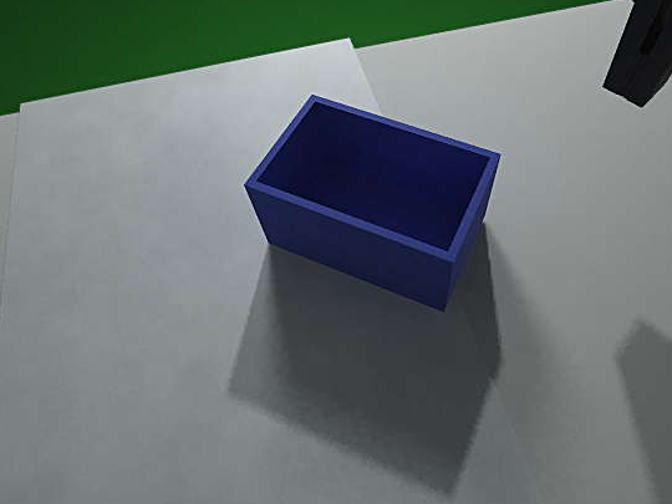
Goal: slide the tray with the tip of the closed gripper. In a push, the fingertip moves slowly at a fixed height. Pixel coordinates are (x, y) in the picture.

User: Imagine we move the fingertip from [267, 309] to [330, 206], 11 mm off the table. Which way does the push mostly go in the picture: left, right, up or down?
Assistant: up

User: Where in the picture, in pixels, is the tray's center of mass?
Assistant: [377, 207]

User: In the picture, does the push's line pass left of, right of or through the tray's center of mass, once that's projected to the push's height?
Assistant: Left of it

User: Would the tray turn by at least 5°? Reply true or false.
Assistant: true
